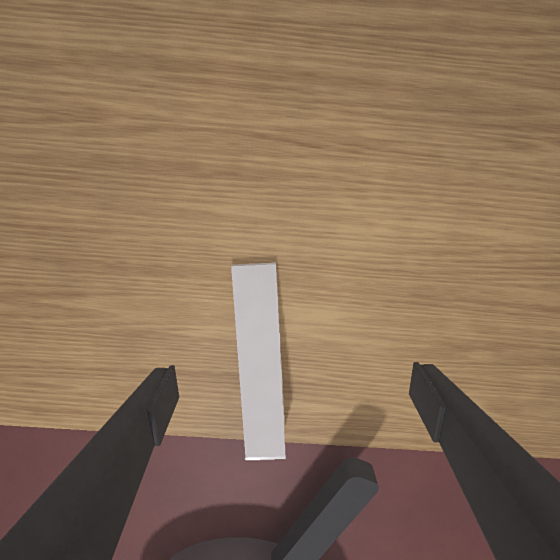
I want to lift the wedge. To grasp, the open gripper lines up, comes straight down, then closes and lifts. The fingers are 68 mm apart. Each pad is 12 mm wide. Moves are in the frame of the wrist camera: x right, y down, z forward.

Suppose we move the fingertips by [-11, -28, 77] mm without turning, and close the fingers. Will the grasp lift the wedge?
No
